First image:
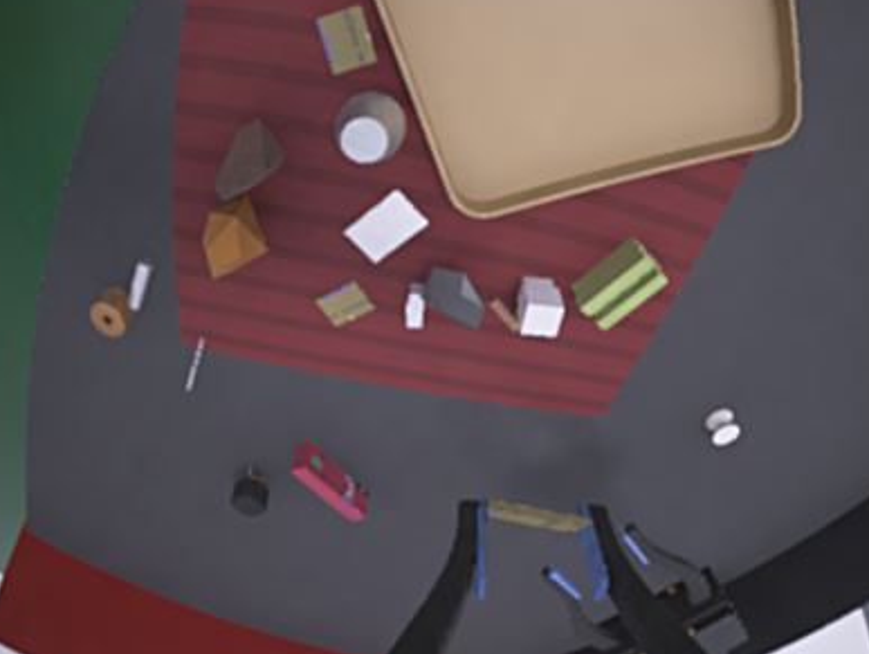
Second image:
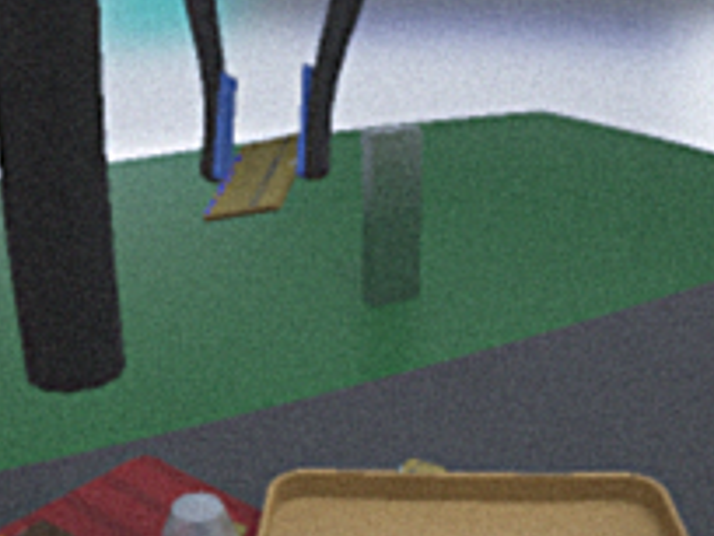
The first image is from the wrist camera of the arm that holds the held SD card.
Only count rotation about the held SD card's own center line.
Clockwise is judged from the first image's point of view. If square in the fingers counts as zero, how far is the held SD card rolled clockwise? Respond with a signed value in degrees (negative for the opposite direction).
9.0

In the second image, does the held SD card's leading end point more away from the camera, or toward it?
Toward

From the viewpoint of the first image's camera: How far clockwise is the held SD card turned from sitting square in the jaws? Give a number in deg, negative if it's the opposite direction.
9.0
